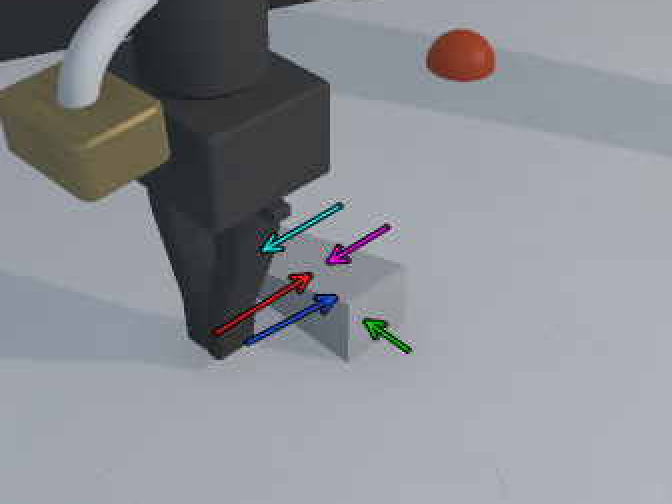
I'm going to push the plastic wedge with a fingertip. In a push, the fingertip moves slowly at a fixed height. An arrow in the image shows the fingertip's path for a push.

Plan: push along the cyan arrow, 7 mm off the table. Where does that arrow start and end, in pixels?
From (339, 205) to (264, 250)

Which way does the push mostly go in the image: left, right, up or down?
left

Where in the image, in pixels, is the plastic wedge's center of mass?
(316, 282)

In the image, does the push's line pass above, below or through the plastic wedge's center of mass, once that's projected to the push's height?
Above it

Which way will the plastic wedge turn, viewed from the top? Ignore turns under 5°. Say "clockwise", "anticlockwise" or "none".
anticlockwise
